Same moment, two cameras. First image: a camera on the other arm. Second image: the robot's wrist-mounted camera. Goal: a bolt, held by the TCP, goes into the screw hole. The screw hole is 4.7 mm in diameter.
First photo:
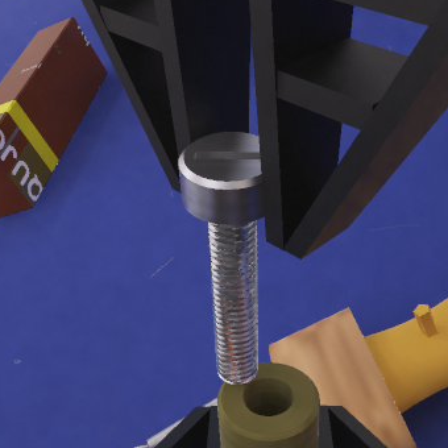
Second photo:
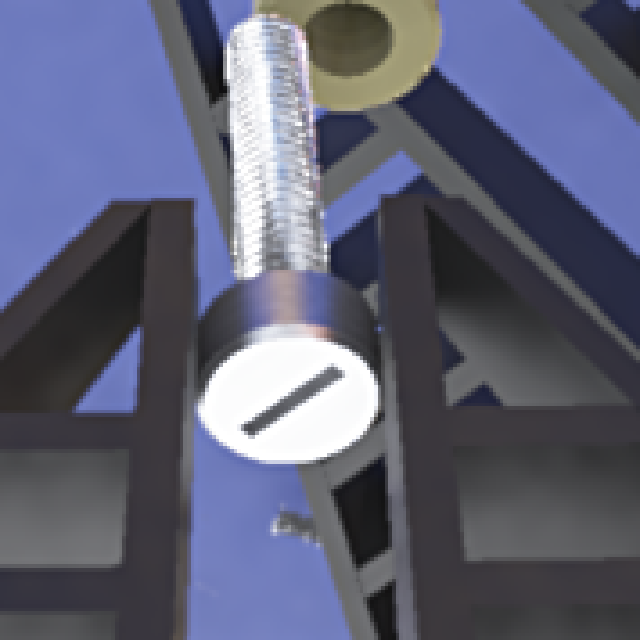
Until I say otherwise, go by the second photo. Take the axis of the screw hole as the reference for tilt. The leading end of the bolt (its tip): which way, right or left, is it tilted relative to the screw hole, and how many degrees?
Left, 2°
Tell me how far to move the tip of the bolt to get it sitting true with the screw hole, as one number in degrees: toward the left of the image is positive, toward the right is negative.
-2°
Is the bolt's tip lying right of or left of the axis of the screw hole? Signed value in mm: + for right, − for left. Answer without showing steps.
-4.1
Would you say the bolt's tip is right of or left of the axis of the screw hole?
left
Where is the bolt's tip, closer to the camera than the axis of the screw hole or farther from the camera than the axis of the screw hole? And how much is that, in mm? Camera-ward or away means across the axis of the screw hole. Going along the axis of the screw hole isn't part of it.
0.2 mm closer
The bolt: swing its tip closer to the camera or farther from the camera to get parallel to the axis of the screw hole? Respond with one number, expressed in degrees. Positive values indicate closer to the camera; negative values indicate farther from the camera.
-1
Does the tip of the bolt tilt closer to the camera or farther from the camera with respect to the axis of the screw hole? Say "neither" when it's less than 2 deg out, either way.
neither
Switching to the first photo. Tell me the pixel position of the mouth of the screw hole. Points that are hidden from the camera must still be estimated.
(268, 396)
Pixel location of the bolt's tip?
(237, 370)
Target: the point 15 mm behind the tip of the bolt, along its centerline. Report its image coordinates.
(233, 248)
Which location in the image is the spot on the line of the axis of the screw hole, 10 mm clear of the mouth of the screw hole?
(266, 316)
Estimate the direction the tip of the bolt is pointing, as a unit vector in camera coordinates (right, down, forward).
[0.03, 0.75, 0.66]
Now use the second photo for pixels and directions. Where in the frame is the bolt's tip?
(266, 44)
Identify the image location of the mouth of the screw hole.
(347, 39)
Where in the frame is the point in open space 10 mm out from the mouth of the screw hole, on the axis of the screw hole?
(355, 166)
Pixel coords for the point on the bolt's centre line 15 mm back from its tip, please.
(281, 250)
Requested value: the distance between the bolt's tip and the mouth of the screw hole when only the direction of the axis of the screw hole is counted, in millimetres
0.5
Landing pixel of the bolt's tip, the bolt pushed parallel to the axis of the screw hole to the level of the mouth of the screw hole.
(266, 38)
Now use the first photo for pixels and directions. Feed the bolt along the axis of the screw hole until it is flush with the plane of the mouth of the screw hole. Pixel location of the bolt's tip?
(237, 373)
